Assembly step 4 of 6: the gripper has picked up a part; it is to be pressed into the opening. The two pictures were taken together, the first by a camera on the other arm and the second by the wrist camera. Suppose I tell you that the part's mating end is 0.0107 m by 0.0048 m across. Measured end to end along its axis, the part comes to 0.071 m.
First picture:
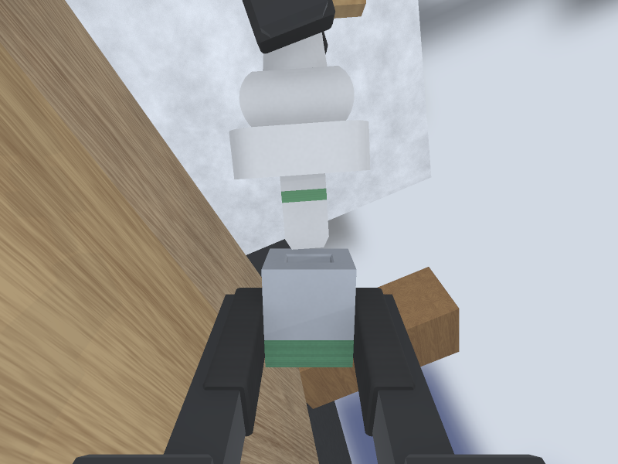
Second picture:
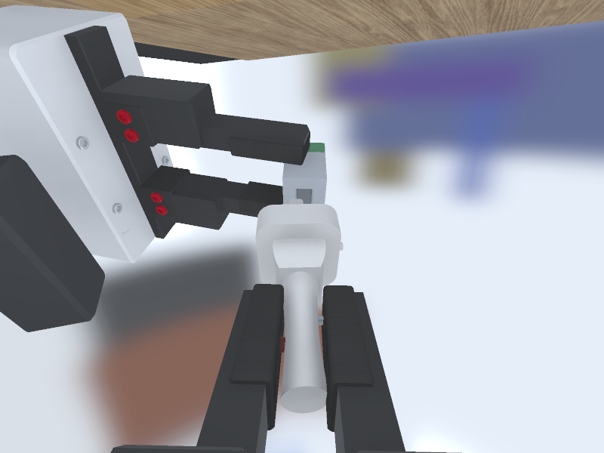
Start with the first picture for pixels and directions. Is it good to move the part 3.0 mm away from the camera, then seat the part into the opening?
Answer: Not yet. Tilt the part's tail end 3.9 degrees right and 3.3 degrees toward the camera, pivoting on its tip. Then make that move, and slide it straight in.

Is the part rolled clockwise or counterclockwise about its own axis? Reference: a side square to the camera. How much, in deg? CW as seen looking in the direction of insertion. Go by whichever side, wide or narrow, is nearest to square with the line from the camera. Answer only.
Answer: clockwise, 0.5 degrees
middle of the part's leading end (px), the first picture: (307, 246)
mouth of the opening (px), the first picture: (308, 258)
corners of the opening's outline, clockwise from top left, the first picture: (287, 254), (330, 254), (332, 261), (285, 261)
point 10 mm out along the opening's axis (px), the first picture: (308, 221)
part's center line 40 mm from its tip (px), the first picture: (295, 76)
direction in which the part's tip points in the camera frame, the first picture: [0.07, 0.98, 0.19]
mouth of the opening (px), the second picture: (303, 201)
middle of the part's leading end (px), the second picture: (296, 207)
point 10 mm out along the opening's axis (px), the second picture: (303, 218)
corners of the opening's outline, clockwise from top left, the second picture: (296, 189), (311, 190), (310, 212), (296, 212)
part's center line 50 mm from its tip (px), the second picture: (301, 318)
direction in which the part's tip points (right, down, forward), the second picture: [-0.04, -0.65, 0.76]
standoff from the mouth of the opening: 4.0 mm
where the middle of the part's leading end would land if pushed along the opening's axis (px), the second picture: (296, 200)
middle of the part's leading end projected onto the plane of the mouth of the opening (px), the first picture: (307, 261)
